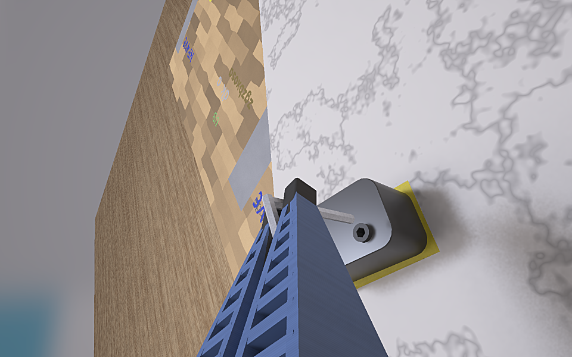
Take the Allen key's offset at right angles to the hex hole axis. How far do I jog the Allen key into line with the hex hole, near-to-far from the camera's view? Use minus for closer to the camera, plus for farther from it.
+3 mm

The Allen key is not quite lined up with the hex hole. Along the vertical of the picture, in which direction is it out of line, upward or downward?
Upward

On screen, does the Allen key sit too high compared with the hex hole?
Yes

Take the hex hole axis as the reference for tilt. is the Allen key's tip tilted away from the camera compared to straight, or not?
no

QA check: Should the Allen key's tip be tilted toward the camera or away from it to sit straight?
The tip should be tilted 8° away from the camera.
